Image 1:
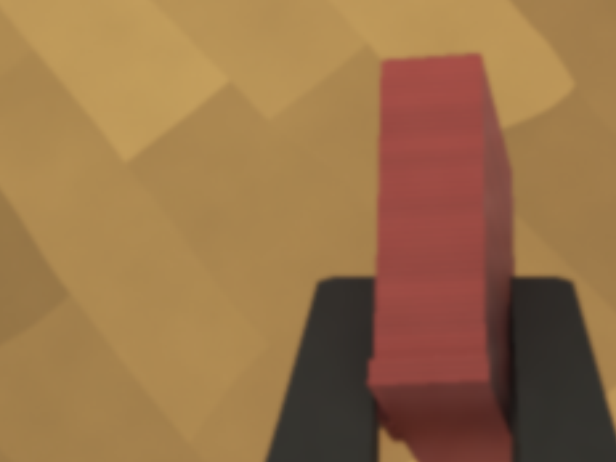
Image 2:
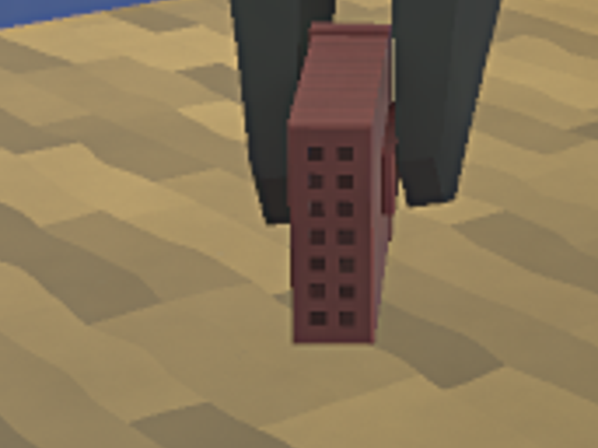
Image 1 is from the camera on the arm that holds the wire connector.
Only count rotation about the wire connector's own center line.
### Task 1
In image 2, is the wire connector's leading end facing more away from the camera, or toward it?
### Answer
Toward
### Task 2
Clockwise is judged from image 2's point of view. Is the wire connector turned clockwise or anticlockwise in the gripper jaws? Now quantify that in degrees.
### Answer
8 degrees clockwise
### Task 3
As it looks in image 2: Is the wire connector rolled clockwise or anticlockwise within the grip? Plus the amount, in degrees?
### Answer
8 degrees clockwise
